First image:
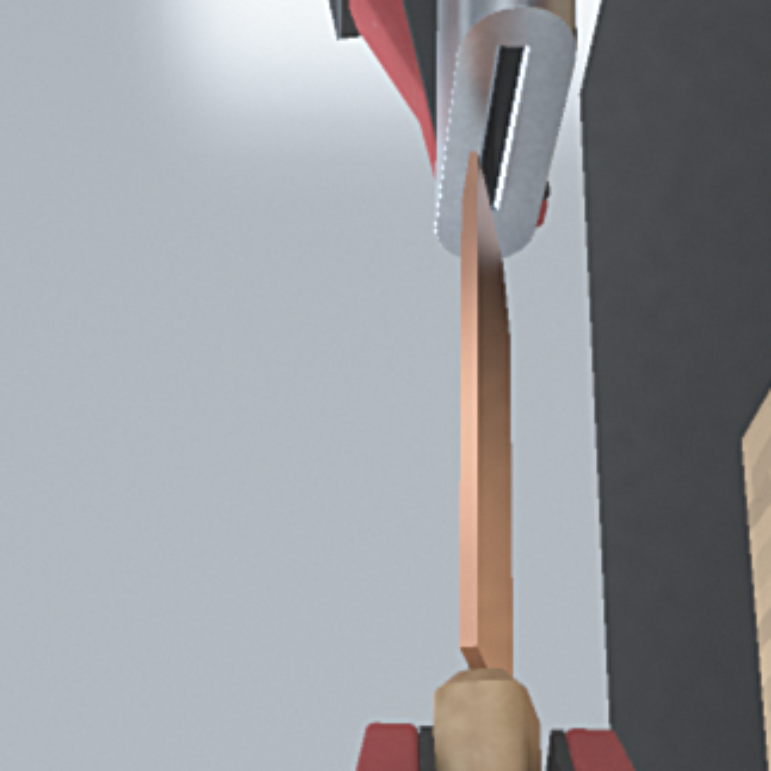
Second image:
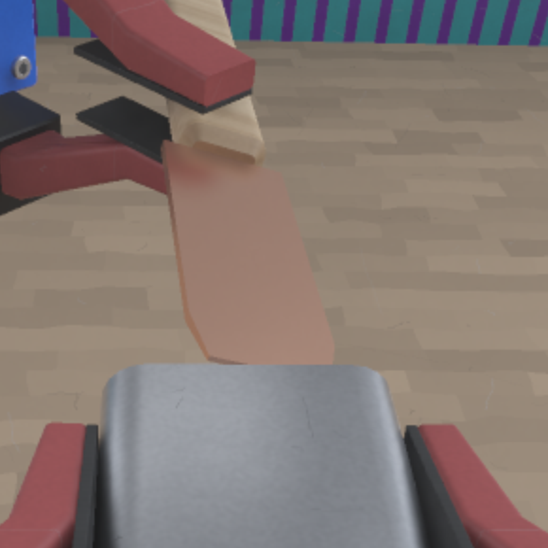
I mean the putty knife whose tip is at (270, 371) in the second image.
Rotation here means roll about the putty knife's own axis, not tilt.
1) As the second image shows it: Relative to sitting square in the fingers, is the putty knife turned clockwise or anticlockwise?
Clockwise
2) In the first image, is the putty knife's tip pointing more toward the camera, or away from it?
Away
